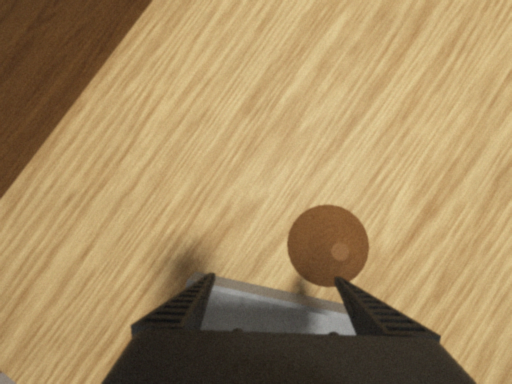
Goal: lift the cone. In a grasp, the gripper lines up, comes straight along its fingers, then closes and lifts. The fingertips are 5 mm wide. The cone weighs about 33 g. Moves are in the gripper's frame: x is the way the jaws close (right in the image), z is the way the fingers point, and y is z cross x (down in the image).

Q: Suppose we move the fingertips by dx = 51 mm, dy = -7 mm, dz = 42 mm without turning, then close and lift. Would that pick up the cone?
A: No
